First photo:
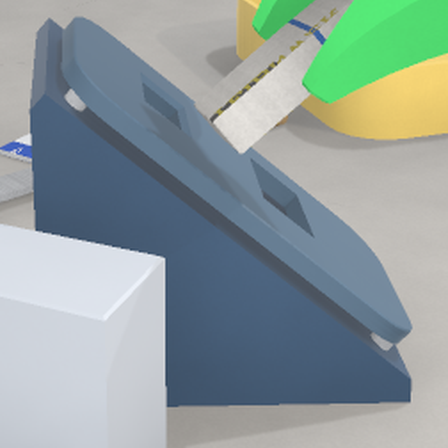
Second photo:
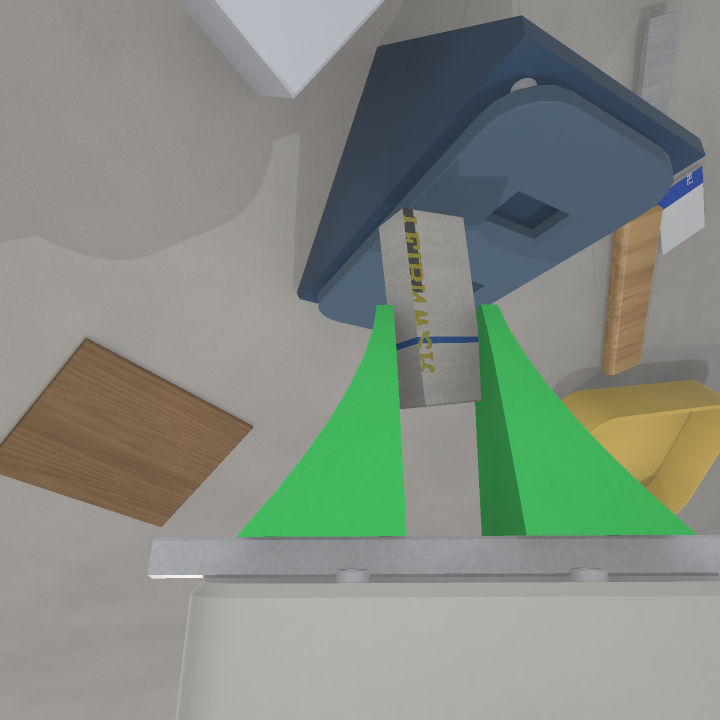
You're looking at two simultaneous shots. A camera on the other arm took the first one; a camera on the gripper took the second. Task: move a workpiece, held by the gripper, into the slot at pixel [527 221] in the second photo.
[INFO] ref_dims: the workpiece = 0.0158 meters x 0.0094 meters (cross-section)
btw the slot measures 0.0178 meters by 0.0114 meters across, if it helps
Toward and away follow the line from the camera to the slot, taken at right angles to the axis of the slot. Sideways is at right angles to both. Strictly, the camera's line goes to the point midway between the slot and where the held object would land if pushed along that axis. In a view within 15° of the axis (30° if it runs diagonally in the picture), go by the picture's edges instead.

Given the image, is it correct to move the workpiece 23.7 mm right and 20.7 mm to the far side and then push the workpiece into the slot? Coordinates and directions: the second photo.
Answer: No. Tilt the workpiece's tail end 15 degrees to the near side, pivoting on its tip. Then make that move, and guide it straight in.
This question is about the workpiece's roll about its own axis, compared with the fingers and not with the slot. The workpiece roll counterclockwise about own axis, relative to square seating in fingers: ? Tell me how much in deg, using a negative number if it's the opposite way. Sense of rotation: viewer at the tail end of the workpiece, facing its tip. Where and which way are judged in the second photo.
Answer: -28
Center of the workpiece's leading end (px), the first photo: (216, 129)
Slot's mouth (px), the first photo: (165, 104)
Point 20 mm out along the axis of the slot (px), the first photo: (223, 40)
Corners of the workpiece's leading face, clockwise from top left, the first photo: (192, 105), (212, 121), (241, 155), (220, 136)
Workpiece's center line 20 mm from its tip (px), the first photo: (289, 65)
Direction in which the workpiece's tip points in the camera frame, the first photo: [-0.75, 0.66, 0.07]
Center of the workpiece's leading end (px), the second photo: (420, 221)
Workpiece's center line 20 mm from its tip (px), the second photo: (431, 310)
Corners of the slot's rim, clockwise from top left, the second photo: (484, 223), (518, 195), (570, 219), (534, 243)
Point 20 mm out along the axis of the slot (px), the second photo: (539, 291)
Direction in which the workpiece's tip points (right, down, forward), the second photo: [-0.10, -0.99, 0.12]
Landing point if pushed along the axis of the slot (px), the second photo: (418, 185)
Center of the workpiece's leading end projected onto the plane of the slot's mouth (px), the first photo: (185, 162)
